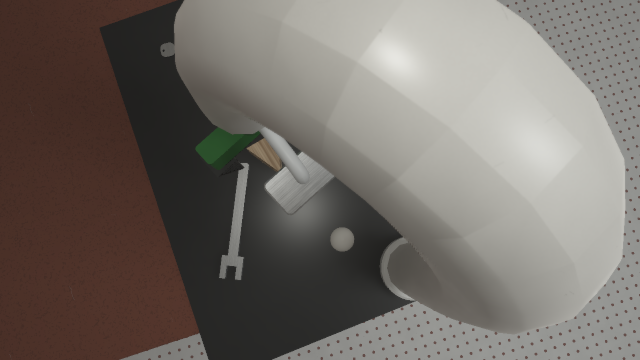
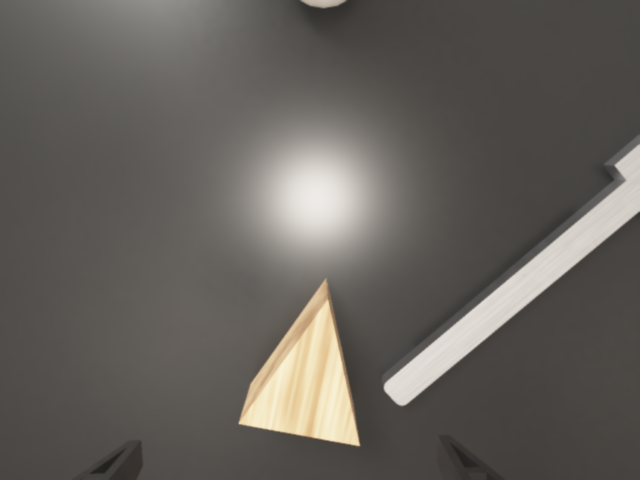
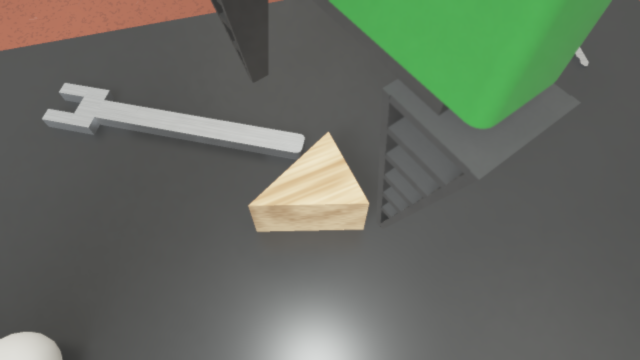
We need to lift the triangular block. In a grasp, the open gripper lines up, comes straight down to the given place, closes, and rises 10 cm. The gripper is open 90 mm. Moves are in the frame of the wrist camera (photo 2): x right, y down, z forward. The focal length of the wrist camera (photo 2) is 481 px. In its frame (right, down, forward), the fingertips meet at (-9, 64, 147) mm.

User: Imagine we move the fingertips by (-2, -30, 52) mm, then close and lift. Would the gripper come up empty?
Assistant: No

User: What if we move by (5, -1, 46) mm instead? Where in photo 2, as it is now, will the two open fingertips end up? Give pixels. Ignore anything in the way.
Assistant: (197, 398) and (422, 394)

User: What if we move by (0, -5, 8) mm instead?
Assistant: (151, 425) and (430, 421)
